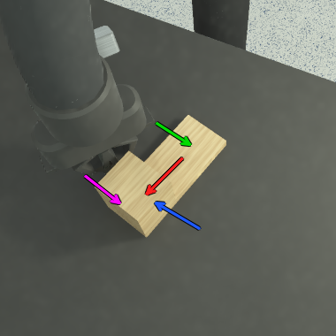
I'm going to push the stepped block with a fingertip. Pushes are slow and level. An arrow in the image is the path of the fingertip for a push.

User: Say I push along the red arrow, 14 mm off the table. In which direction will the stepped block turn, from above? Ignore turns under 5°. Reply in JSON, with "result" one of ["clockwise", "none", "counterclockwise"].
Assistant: {"result": "none"}
